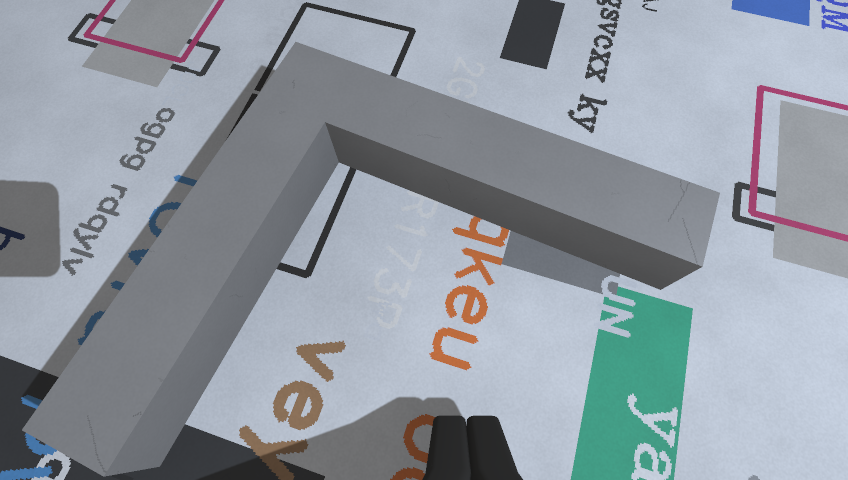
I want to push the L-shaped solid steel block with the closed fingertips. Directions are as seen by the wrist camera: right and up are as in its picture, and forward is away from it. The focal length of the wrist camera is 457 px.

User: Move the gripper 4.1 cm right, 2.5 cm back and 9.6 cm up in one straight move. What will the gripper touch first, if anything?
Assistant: Nothing
